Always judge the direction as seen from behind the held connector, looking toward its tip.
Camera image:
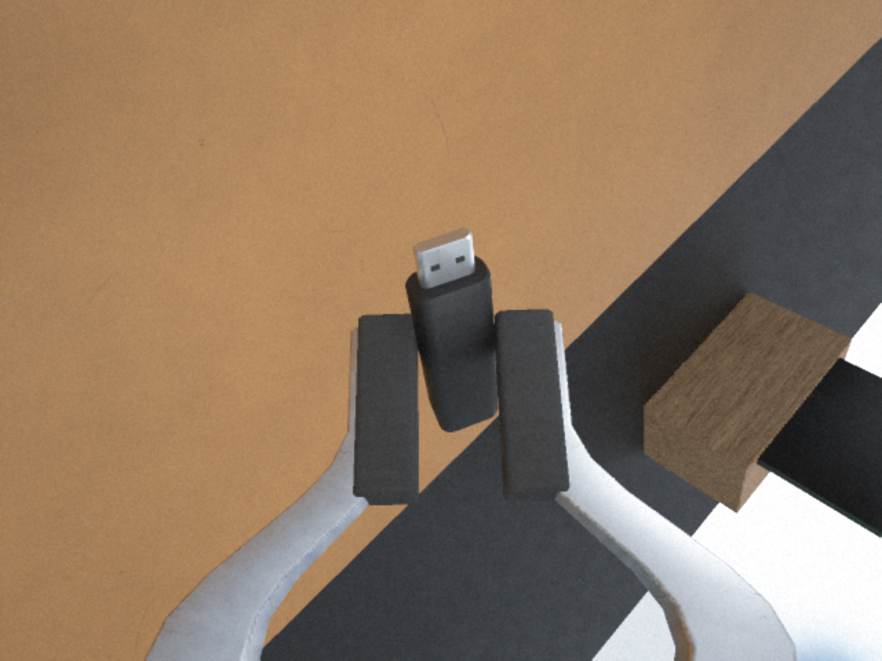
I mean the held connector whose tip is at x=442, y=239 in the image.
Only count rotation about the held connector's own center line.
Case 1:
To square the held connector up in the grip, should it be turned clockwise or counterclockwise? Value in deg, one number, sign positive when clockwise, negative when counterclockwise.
-20

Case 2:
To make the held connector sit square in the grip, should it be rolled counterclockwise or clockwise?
Counterclockwise
